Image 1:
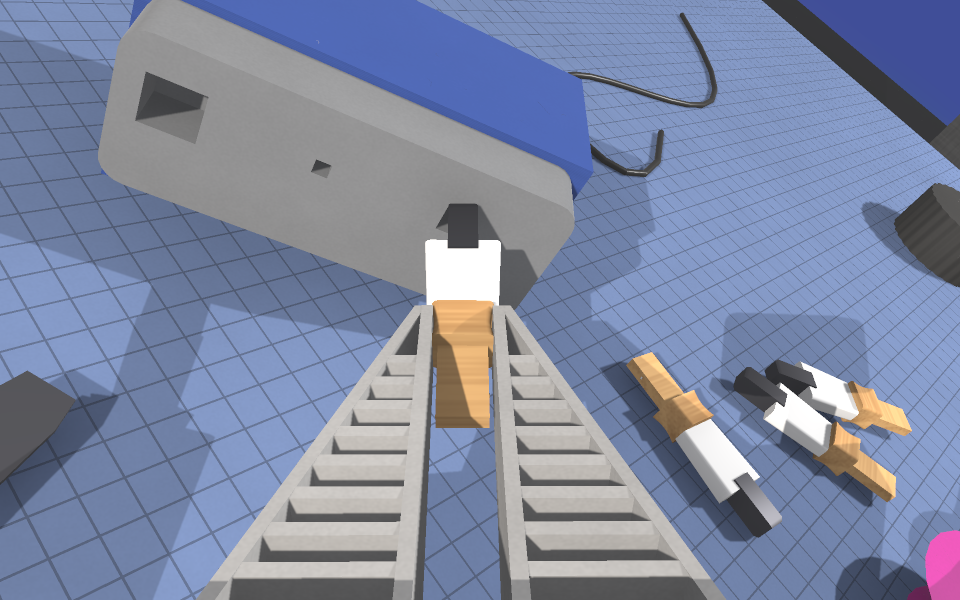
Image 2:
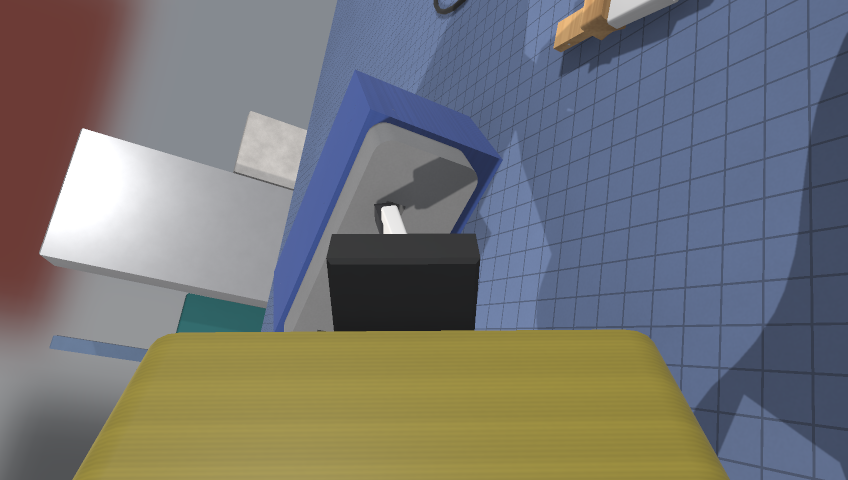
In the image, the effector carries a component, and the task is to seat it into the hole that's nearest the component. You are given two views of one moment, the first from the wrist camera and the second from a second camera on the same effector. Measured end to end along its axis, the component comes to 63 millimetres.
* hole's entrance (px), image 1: (456,222)
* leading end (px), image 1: (463,212)
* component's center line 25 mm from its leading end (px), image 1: (462,283)
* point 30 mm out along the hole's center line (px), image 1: (450,307)
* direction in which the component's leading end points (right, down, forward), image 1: [-0.01, -0.71, 0.70]
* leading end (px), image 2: (383,210)
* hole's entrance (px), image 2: (392,212)
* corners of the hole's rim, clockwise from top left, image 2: (386,200), (406,206), (397,223), (378,217)
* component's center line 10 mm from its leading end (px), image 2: (388,223)
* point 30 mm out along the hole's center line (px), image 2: (407,257)
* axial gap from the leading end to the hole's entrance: 0.3 mm
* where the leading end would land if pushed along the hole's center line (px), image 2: (383,209)
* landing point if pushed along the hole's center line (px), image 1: (463,212)

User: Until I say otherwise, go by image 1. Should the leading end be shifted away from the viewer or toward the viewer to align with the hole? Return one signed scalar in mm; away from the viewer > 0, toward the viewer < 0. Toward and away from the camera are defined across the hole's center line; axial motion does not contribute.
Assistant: 3.5

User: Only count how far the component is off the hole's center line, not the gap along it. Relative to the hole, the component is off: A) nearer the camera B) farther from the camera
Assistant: A

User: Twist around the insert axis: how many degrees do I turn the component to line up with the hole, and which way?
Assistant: 25.1°, clockwise

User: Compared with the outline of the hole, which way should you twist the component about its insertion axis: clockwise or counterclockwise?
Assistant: Twist it clockwise.

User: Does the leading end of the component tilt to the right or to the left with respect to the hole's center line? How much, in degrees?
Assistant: left, 2.4 degrees

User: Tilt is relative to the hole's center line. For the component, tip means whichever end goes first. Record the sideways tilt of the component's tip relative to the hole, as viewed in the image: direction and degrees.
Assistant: Left, 2.4°

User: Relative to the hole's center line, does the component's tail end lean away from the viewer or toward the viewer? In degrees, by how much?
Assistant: away, 1.1 degrees

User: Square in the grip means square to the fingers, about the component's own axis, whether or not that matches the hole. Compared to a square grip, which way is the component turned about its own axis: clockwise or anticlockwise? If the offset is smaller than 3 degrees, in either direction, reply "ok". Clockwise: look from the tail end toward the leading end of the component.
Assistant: ok

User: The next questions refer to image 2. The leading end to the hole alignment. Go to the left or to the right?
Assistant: right

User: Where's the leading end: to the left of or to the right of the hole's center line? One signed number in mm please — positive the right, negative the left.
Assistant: -3.0
